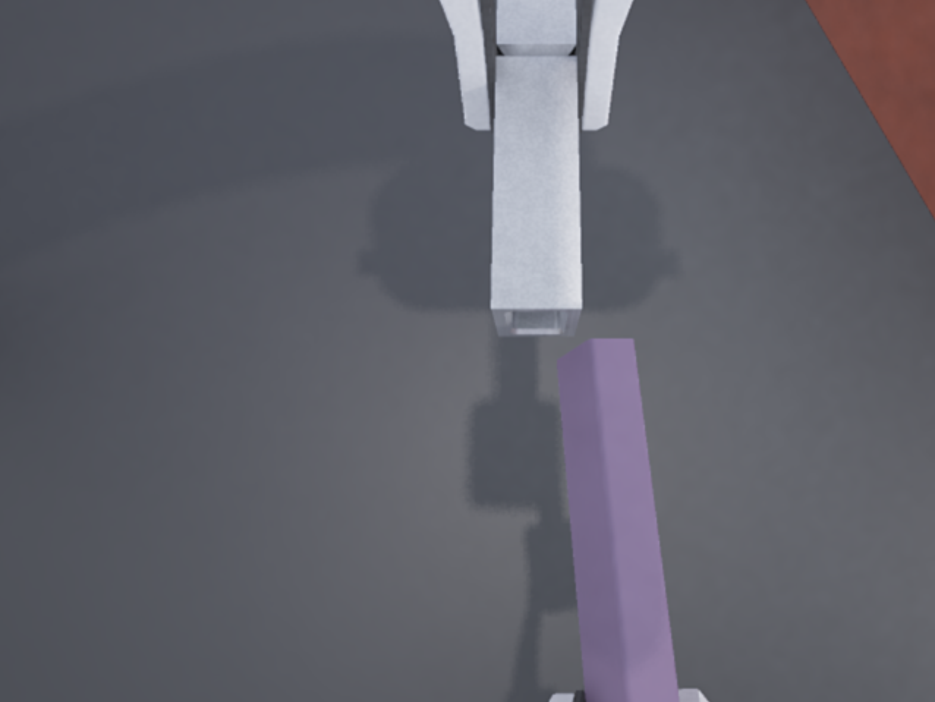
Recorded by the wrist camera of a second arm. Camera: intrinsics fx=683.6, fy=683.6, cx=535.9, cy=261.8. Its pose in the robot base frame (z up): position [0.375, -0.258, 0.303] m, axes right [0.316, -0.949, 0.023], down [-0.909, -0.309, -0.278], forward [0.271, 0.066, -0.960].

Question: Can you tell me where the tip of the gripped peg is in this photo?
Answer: (593,350)
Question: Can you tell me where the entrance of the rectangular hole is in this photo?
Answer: (536,323)
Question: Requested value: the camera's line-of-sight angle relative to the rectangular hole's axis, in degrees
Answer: 78°
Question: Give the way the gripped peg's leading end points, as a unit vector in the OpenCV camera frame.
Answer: [-0.07, -0.93, 0.35]
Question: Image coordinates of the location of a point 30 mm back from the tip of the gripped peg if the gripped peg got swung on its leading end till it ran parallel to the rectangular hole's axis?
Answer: (599,595)
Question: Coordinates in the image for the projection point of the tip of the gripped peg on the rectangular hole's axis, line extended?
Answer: (536,347)
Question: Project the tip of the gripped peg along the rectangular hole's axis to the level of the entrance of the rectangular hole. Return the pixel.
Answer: (592,327)
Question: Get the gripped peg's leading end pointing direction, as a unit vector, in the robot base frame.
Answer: [0.92, 0.38, -0.08]
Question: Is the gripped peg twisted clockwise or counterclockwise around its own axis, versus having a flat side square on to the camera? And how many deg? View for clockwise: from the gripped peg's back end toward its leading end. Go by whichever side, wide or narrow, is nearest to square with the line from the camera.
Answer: Clockwise, 25°
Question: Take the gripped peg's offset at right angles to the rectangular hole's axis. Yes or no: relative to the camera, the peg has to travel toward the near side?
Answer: Yes
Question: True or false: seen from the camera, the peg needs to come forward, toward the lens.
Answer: True
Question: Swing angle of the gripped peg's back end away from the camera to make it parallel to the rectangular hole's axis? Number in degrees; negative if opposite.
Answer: 3
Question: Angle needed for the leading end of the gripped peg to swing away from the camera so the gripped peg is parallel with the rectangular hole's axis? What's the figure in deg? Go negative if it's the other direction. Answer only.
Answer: -3
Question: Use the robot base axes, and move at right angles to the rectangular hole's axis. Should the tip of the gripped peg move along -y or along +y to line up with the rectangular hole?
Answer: +y
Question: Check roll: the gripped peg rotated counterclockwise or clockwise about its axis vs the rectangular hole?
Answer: Clockwise
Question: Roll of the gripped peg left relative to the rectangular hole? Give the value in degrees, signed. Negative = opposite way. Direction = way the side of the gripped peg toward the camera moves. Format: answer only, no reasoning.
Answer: -19
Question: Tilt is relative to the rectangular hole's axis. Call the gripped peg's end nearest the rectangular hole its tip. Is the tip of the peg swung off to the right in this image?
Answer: No.
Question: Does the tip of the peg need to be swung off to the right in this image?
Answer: Yes.
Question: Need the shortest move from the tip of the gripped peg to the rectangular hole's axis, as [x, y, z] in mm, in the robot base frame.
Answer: [-2.4, 7.4, 2.5]
